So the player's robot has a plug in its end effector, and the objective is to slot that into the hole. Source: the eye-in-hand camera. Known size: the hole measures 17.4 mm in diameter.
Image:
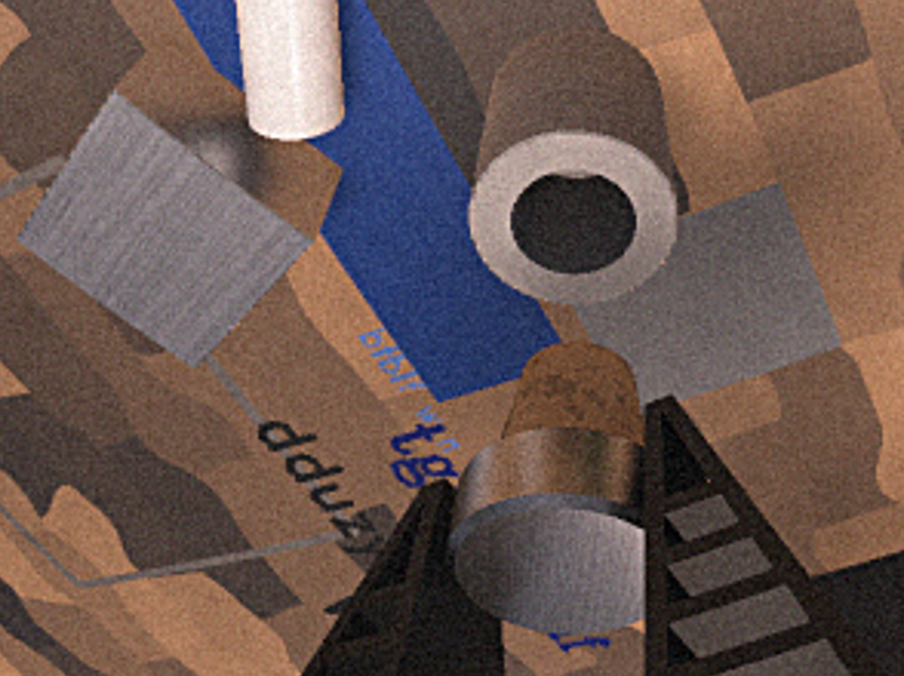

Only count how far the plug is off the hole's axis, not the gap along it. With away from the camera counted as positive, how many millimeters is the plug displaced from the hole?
1.8 mm

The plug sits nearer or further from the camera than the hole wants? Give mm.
Further, 1.8 mm.

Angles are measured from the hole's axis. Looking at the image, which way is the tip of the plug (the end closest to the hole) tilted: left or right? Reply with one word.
right

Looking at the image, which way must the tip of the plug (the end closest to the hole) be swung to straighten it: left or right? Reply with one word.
left

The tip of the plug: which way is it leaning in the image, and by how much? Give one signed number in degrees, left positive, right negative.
-2.2°

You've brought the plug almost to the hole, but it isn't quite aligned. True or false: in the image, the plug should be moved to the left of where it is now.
True
